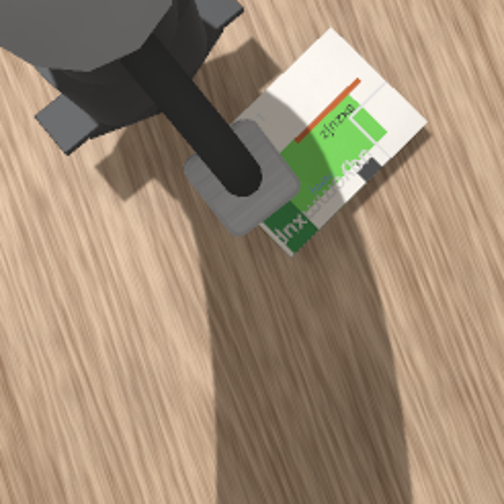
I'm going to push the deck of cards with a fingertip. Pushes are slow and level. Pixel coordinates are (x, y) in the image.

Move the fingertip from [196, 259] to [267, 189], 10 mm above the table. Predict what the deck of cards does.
It slides along with almost no turn.
